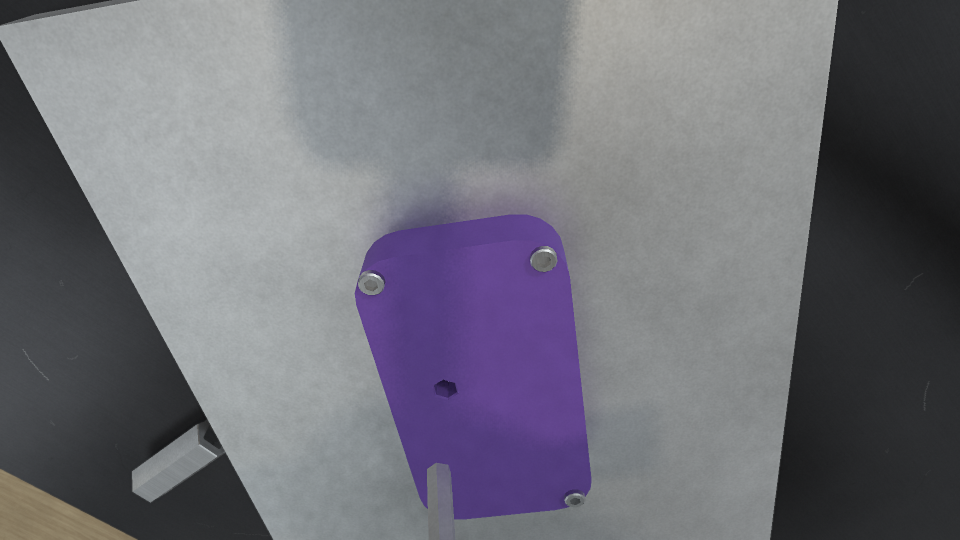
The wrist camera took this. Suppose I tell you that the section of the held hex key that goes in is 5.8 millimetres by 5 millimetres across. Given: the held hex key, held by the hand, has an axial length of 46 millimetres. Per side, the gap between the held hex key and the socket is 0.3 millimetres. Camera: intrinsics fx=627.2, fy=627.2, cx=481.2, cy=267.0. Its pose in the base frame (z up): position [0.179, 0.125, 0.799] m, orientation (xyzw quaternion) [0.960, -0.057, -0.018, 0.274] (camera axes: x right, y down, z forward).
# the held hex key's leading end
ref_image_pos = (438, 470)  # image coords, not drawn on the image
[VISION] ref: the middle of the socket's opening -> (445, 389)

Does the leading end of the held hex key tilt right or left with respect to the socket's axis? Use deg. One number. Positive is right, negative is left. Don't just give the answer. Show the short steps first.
Leading end at (438, 470)
10 mm back along its center line: (440, 506)
If it were straight, that would be at (436, 507)
The difference has a component of 4.4 px right
At about 4.65 px/mm, that's 4.4 / 4.65 = 0.9 mm
Its tail end leans asin(0.9 / 10) = 5° that way, so its leading end points left
Answer: -5
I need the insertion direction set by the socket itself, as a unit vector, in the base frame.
[0.00, 0.00, -1.00]
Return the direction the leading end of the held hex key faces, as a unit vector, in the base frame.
[-0.10, -0.02, -0.99]
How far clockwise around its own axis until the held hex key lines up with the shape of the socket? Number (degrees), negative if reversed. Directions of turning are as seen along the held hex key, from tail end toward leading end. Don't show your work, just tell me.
1
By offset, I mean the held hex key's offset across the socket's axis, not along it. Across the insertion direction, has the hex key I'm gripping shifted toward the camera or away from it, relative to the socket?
It has shifted away from the camera.
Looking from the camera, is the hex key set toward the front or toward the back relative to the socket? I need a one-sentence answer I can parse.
It is set toward the back.
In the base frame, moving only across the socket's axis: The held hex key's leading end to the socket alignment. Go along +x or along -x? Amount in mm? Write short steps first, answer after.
Move right ≈ 0.1 mm, along [0.98, -0.21, 0.00]
Move to the far side ≈ -2.2 mm, along [-0.21, -0.98, 0.00]
x: 0.1 × 0.98 + -2.2 × -0.21 = 0.6 mm
Answer: 0.6 mm +x
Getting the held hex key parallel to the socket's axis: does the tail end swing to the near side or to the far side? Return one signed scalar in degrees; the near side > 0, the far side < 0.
-3
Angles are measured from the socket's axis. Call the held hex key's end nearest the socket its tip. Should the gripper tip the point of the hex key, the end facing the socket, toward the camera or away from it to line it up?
Toward the camera
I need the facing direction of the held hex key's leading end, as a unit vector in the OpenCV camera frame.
[-0.09, -0.49, 0.86]
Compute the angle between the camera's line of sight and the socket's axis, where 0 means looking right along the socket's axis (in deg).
43
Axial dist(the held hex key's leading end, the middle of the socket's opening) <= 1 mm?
No
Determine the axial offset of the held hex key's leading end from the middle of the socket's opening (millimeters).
24.1
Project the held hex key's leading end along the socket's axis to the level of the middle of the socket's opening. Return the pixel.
(444, 396)
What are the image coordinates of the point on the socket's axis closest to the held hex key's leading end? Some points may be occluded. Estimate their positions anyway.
(439, 463)
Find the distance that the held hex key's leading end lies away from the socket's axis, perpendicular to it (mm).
2.2
